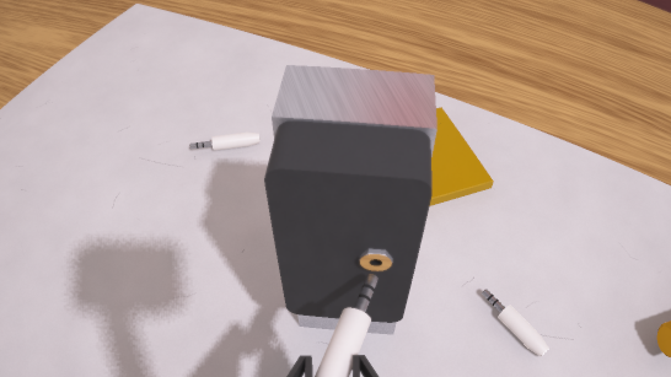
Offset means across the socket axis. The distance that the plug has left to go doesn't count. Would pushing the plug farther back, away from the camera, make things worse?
Yes
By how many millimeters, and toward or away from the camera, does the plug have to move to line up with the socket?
5.0 mm toward the camera.
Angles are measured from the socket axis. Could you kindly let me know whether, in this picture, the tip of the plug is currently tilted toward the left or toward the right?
The tip is tilted toward the right.
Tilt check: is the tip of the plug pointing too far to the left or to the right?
right
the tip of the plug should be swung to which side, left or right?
left
